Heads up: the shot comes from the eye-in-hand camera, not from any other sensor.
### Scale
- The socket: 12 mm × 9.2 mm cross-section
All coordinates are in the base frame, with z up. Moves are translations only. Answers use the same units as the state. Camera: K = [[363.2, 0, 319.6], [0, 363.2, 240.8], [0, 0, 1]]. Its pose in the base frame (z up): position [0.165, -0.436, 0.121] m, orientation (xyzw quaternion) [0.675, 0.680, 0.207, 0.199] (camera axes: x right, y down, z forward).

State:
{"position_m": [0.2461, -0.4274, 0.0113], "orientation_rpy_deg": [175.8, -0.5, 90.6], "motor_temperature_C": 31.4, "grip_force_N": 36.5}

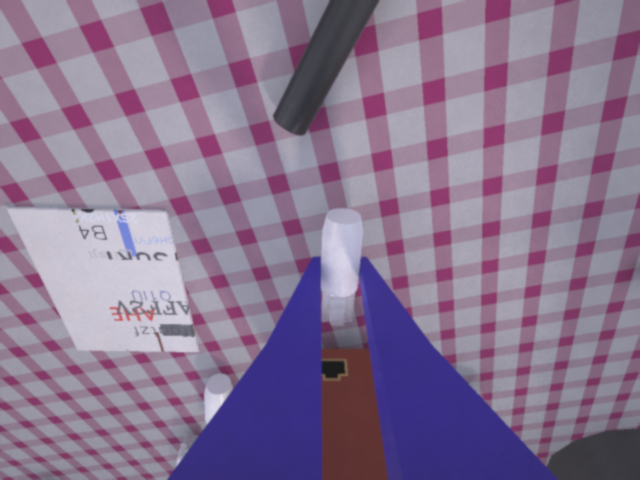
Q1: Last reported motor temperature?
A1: 31.4 C
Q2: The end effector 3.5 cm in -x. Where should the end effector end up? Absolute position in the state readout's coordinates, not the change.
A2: [0.2111, -0.4274, 0.0113]
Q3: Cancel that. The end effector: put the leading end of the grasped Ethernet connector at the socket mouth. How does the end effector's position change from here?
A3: [0.0300, -0.0013, 0.0010]
